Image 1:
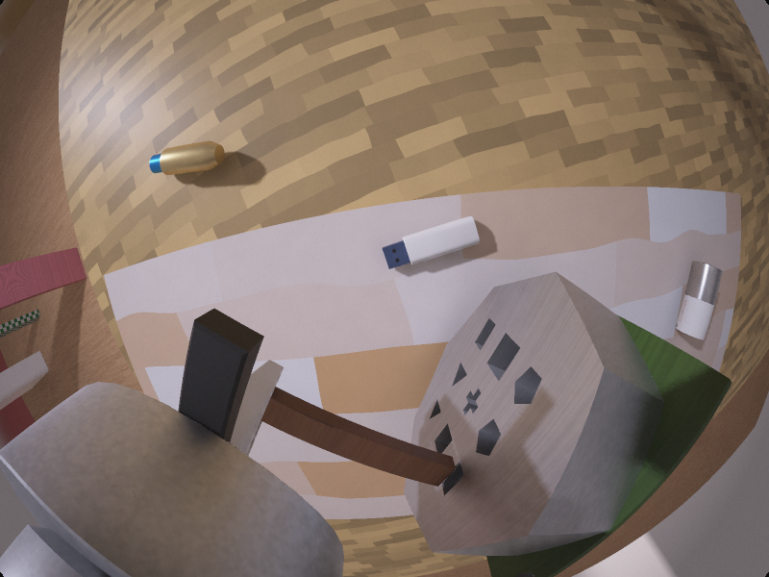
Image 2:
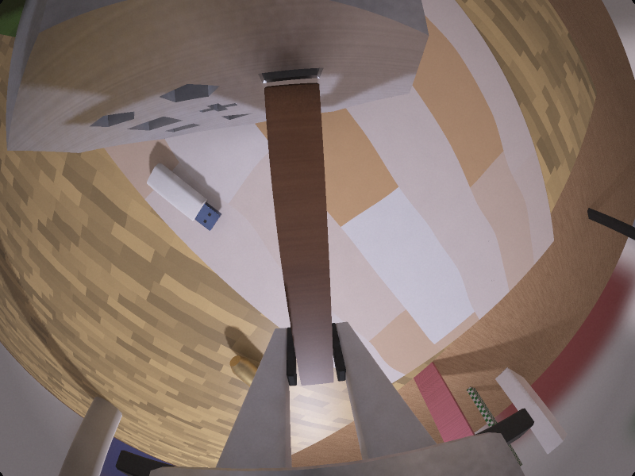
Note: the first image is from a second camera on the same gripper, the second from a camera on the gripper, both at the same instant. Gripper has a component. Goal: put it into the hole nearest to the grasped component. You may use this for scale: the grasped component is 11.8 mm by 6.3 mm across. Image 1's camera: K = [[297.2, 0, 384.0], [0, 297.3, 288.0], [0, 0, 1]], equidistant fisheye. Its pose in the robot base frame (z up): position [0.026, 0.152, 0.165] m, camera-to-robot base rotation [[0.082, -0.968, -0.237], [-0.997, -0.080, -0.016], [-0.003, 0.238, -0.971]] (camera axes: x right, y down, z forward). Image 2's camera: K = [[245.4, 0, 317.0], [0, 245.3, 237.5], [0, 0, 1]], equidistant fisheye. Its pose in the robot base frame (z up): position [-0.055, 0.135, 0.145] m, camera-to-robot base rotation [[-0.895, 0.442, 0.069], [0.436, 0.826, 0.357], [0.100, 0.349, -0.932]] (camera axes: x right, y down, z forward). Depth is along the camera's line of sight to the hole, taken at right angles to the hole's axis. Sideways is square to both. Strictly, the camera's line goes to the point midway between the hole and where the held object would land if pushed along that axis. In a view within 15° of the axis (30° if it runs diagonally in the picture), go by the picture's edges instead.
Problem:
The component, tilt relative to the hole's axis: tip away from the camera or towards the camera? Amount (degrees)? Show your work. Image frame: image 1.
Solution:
If it were straight, the component would be seen about 60° from end-on
It's seen about 59° from end-on
Its back end leans 60 - 59 = 1° towards the camera, so its tip points away from the camera
Answer: 1 deg away
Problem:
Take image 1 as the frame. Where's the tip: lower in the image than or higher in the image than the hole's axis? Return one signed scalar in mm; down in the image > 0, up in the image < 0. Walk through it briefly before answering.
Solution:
Tip at x=446, y=472, hole at x=452, y=478
Gap along the axis ≈ 2.0 mm
Pushed straight in, it lands at x=450, y=473
Its miss has a component of 5.3 px up in the image
Scale that way ≈ 2.52 px/mm
Offset = 5.3 / 2.52 = 2.1 mm
Answer: -2.1
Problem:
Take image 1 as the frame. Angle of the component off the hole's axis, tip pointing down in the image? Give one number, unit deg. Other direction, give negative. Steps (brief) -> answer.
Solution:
Tip at x=446, y=472
50 mm back along its center line: x=321, y=429
If it were straight, that would be at x=320, y=431
The difference has a component of 2.5 px up in the image
At about 2.83 px/mm, that's 2.5 / 2.83 = 0.9 mm
Its back end leans asin(0.9 / 50) = 1° that way, so its tip points down in the image
Answer: 1
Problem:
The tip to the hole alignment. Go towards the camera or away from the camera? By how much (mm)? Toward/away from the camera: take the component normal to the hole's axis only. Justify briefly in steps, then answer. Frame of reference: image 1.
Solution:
Image 1: tip at x=446, y=472, hole at x=452, y=478
Image 2: tip at x=291, y=87, hole at x=290, y=75
Let g be the gap along the axis, d the offset away from image 1's camera, and s the offset downward in image 1
s ≈ -2.1 mm
In image 1 it looks 2.9 mm out along the axis: 0.86 g + 0.52 d + 0.01 s = 2.9
In image 2 it looks 0.0 mm across the axis (right is positive): 0.67 d + 0.74 s = 0.0
Solving: g = 2.0 mm, d = 2.3 mm
Answer: 2.3 mm towards
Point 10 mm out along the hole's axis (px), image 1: x=429, y=473
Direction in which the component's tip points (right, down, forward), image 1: [0.89, 0.44, 0.10]
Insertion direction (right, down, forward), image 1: [0.90, 0.42, 0.10]
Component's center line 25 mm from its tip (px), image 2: x=299, y=192
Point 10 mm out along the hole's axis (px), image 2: x=294, y=118
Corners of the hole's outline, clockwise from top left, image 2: x=261, y=74, x=320, y=68, x=317, y=77, x=264, y=82
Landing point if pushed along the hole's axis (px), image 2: x=291, y=79
